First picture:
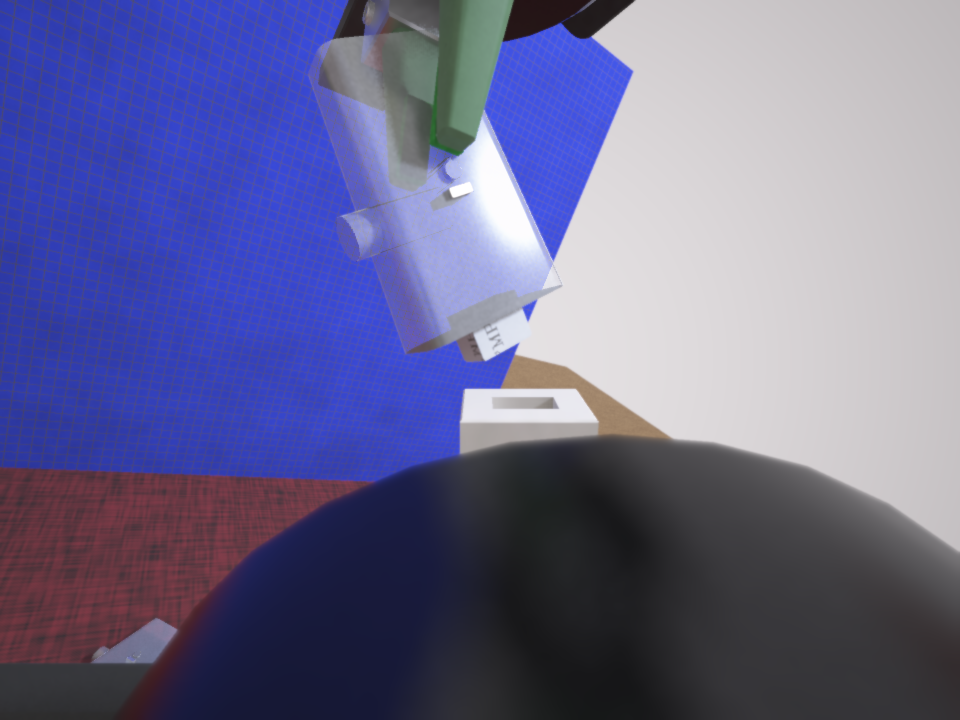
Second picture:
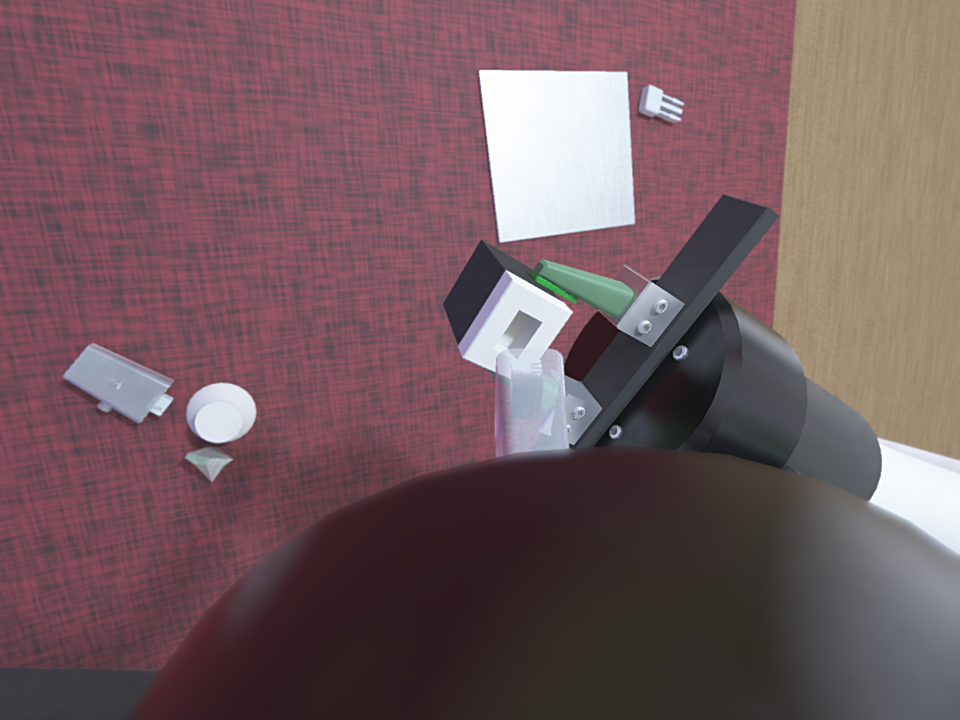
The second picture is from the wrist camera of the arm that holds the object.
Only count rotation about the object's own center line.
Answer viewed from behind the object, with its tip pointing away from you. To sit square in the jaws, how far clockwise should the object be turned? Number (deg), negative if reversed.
0
